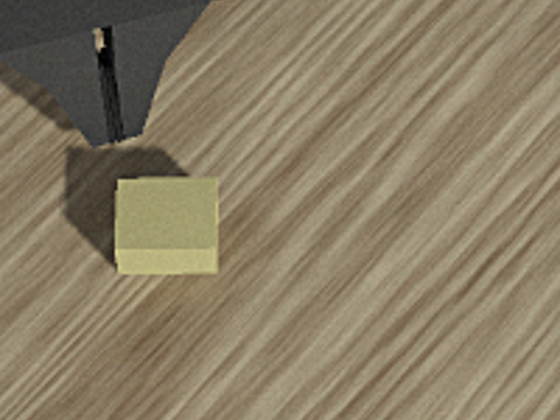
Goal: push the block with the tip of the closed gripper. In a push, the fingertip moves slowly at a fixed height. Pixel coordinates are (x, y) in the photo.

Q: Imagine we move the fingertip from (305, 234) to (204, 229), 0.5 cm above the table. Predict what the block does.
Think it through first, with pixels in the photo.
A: In the photo, it goes mostly left.
The center of mass is at (167, 226).
The push's line passes through the center of mass.
Pushing left, through the center of mass, slides it with almost no turn.
Answer: It slides along with almost no turn.
